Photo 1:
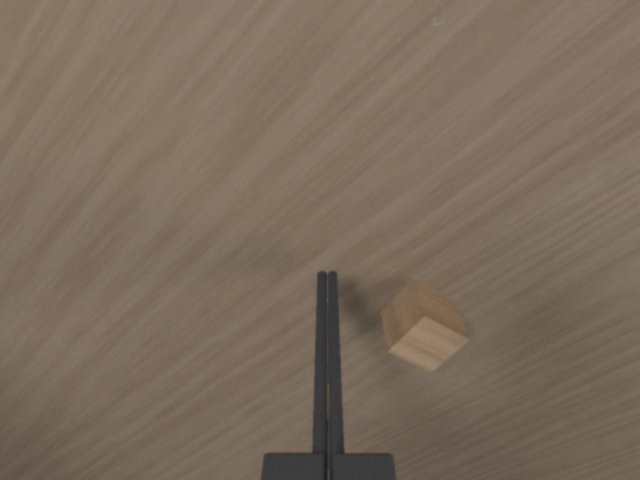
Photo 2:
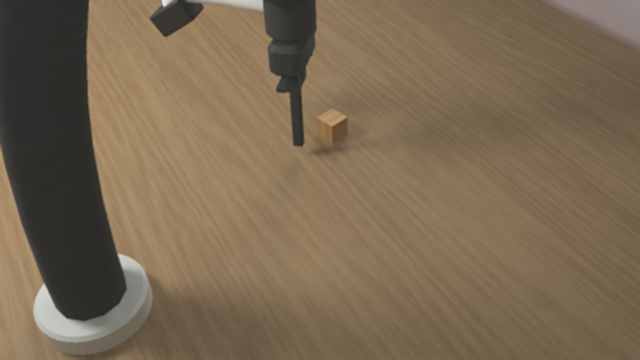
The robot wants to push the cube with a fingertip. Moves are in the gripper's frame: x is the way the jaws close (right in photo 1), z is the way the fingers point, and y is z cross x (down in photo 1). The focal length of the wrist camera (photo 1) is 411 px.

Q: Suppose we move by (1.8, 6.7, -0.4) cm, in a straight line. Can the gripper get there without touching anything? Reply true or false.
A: true
